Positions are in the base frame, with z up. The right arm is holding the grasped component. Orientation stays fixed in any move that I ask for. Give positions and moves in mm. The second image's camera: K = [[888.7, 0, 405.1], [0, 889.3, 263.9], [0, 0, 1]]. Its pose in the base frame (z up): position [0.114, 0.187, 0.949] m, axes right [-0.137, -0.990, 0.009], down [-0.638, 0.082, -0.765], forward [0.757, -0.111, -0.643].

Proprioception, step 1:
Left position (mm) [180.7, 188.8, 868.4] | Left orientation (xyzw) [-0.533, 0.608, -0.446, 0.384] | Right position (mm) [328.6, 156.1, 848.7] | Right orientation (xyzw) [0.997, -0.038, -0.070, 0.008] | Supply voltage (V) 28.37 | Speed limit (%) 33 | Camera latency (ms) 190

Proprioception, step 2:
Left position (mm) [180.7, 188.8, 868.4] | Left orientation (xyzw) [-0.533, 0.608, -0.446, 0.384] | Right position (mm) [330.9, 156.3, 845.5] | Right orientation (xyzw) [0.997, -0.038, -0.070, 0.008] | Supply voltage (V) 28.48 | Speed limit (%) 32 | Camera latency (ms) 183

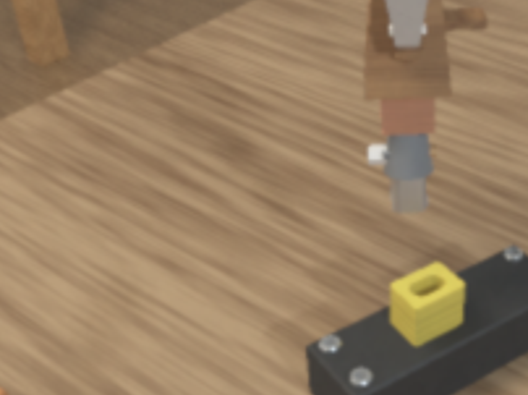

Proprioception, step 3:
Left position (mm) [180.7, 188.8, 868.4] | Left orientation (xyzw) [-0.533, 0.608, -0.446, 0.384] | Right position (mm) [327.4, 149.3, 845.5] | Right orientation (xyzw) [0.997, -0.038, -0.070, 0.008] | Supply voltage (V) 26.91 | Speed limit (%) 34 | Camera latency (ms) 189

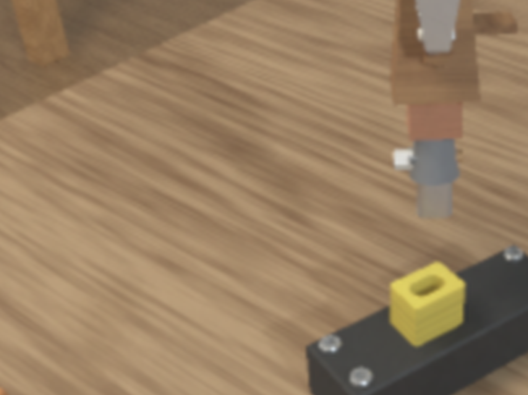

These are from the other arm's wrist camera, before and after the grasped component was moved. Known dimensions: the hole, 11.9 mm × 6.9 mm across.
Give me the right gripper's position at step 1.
[328.6, 156.1, 848.7]

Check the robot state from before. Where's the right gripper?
[327.4, 149.3, 845.5]

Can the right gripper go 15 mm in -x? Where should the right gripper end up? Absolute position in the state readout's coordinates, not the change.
[312.4, 149.3, 845.5]

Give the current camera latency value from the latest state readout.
189 ms
